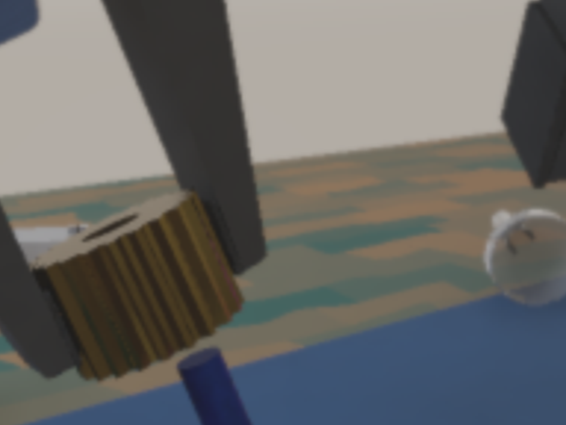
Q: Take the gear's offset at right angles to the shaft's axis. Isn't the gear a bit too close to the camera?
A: No
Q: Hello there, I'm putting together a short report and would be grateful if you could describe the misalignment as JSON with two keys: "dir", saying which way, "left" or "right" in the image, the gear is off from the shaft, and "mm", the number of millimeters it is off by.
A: {"dir": "left", "mm": 4.3}
